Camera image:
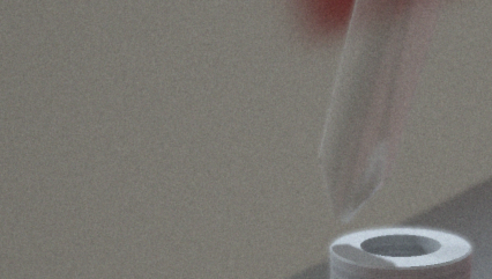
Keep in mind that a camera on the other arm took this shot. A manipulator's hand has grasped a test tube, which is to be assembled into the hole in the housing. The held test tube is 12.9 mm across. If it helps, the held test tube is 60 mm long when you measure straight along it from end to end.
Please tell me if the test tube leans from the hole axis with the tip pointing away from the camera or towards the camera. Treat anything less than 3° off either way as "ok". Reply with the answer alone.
away
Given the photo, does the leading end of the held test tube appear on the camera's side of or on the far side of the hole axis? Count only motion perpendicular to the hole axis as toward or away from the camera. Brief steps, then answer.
Tip at (341, 216), hole at (400, 244)
Gap along the axis ≈ 4.5 mm
Pushed straight in, it lands at (341, 240)
Its miss has a component of 5.2 px away from the camera
Scale that way ≈ 1.48 px/mm
Offset = 5.2 / 1.48 = 3.5 mm
Final answer: far side
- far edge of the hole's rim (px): (398, 234)
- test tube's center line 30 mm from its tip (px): (381, 64)
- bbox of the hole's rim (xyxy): [360, 234, 441, 257]
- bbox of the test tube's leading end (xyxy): [332, 211, 349, 222]
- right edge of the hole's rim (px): (441, 244)
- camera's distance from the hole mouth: 9.1 cm
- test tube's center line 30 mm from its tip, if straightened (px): (339, 52)
